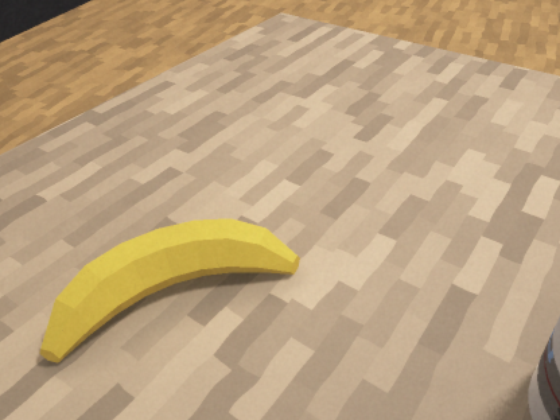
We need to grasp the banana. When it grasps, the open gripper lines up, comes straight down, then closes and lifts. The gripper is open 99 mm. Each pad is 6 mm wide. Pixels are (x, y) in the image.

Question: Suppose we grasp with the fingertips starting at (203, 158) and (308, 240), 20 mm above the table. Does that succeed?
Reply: No.
